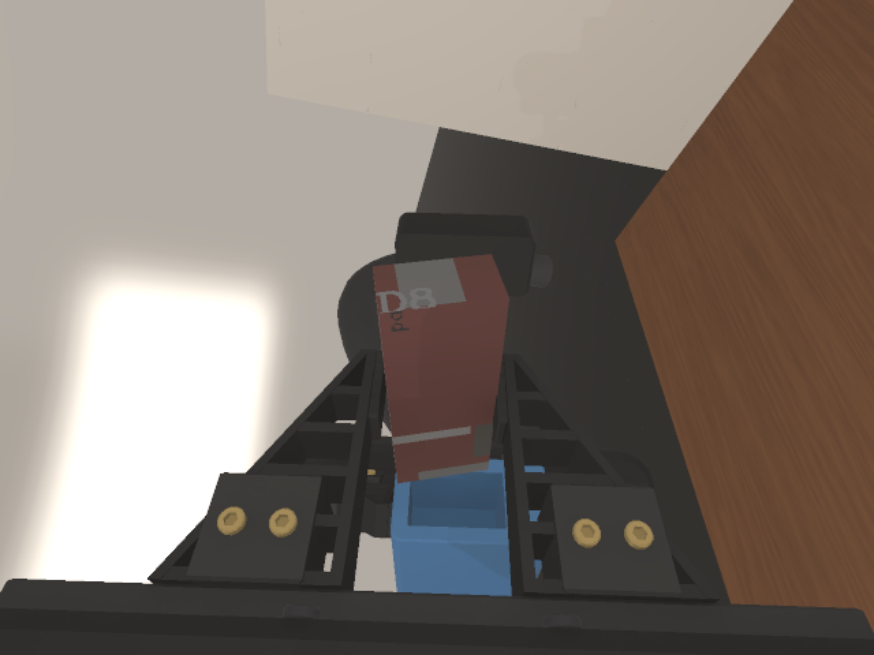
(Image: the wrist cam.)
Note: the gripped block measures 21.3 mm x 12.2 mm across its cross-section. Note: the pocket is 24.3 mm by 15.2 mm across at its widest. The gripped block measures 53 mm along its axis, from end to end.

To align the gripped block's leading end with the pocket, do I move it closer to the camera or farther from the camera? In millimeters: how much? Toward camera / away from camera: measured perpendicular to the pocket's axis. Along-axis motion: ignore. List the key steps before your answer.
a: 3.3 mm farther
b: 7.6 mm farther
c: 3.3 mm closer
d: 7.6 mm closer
Tip at (438, 453), pocket at (456, 498)
Gap along the axis ≈ 15.0 mm
Pushed straight in, it lands at (437, 485)
Its miss has a component of 11.7 px farther from the camera
Scale that way ≈ 3.58 px/mm
Offset = 11.7 / 3.58 = 3.3 mm
Answer: c

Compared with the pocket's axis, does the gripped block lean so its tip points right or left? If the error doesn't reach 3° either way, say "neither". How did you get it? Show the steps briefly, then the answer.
Tip at (438, 453)
50 mm back along its center line: (438, 296)
If it were straight, that would be at (444, 296)
The difference has a component of 6.1 px left
At about 5.79 px/mm, that's 6.1 / 5.79 = 1.1 mm
Its tail end leans asin(1.1 / 50) = 1° that way, so its tip points right
Answer: neither

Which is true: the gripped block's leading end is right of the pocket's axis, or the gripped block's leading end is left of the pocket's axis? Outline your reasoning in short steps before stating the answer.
Tip at (438, 453), pocket at (456, 498)
Gap along the axis ≈ 15.0 mm
Pushed straight in, it lands at (437, 485)
Its miss has a component of 19.9 px left
Scale that way ≈ 3.88 px/mm
Offset = 19.9 / 3.88 = 5.1 mm
Answer: Left

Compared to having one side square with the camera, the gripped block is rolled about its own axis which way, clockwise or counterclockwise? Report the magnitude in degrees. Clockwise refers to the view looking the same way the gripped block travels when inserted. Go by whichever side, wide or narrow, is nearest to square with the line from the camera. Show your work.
Across its tip, its midline runs from (394, 460) to (482, 447)
Square to the camera, that would run from (394, 453) to (483, 453)
So it's rolled about 10° counterclockwise
Answer: Counterclockwise, 10°

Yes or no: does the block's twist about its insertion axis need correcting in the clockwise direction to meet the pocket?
Yes

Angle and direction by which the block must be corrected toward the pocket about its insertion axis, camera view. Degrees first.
11° clockwise

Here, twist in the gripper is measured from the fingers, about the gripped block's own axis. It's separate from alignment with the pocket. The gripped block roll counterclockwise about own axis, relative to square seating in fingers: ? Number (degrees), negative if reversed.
11
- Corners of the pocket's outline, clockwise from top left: (411, 470), (502, 473), (506, 529), (407, 525)
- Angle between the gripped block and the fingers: 93°
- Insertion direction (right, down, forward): [-0.02, 0.71, 0.70]
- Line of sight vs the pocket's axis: 27°
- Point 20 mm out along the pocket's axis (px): (460, 456)
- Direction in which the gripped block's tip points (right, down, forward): [0.00, 0.72, 0.70]
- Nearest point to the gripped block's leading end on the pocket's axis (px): (459, 467)
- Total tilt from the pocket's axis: 1°
